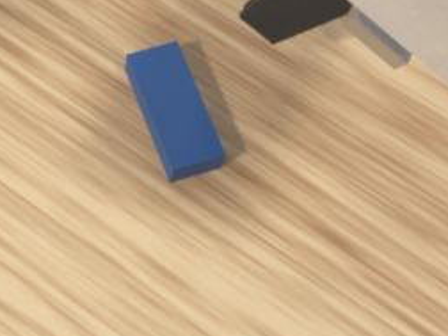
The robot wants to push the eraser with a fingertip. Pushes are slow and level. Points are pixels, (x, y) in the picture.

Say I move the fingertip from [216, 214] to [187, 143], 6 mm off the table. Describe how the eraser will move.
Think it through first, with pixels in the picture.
In the picture, it goes mostly up.
The center of mass is at [173, 110].
The push's line passes through the center of mass.
Pushing up, through the center of mass, slides it with almost no turn.
Answer: It slides along with almost no turn.
